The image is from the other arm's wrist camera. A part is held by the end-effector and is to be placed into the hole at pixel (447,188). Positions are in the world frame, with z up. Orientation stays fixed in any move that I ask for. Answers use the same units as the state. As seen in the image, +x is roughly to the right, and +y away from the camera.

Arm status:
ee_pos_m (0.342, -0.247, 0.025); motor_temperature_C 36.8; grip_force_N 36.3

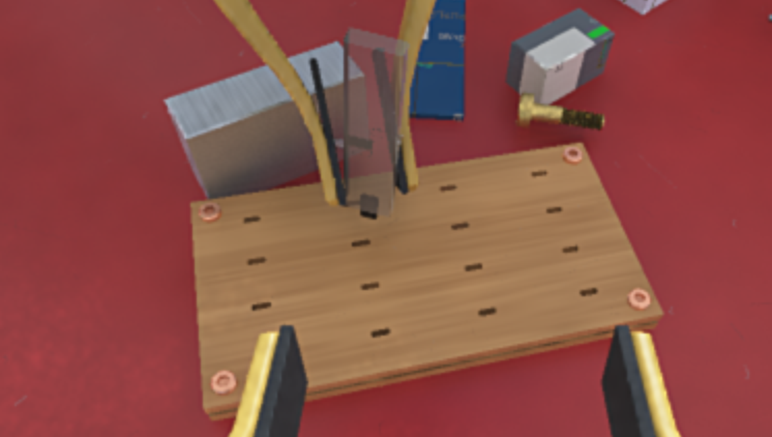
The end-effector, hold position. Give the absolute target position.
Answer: (0.342, -0.247, 0.025)
